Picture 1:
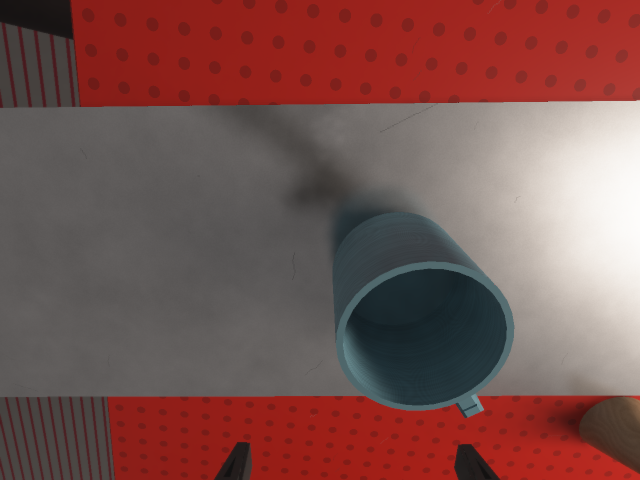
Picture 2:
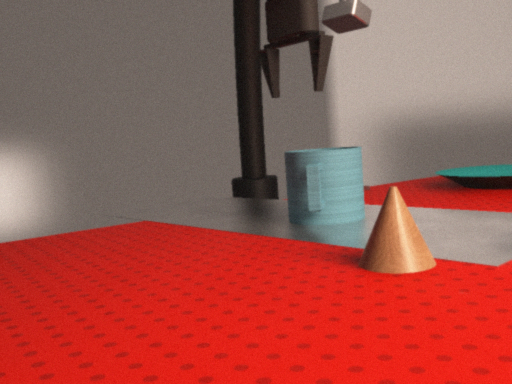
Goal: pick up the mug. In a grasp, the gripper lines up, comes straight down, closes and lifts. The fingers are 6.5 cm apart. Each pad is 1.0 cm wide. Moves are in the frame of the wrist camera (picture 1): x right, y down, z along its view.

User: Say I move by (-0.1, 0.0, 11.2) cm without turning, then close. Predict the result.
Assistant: A finger hits the mug on the way in.

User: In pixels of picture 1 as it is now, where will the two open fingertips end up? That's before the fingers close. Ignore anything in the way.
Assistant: (283, 350) and (388, 351)

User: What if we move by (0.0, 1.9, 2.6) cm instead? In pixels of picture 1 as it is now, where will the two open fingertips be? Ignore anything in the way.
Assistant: (263, 463) and (431, 464)

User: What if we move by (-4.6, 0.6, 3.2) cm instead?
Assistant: (152, 424) and (312, 425)

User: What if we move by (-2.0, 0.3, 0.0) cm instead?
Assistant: (187, 462) and (391, 463)

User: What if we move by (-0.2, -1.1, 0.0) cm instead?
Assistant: (244, 418) and (448, 419)

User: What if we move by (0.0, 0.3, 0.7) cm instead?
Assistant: (255, 451) and (447, 453)

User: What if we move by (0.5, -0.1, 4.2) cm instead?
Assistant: (281, 396) and (432, 397)

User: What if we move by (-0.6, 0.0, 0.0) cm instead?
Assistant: (234, 454) and (438, 455)

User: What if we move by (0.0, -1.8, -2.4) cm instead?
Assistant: (233, 439) and (491, 441)
